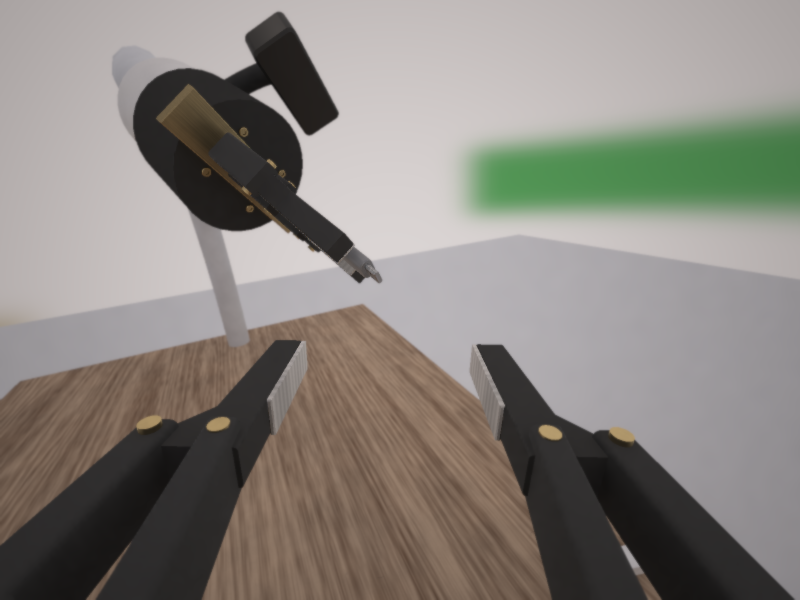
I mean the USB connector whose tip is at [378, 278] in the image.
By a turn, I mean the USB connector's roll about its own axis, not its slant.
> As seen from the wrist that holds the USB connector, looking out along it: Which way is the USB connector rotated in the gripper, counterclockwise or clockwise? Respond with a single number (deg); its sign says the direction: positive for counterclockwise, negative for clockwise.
+8
